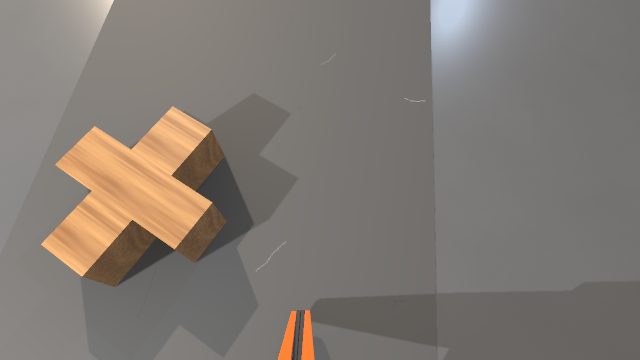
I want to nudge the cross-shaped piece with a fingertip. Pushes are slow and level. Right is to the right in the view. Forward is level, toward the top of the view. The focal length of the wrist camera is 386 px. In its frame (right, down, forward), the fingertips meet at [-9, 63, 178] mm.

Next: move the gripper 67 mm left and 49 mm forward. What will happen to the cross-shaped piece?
It slides along with almost no turn.

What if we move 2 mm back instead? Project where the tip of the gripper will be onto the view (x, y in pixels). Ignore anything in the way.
[301, 321]

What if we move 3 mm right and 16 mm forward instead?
[308, 282]

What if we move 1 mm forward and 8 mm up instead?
[300, 312]

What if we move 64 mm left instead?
[164, 316]
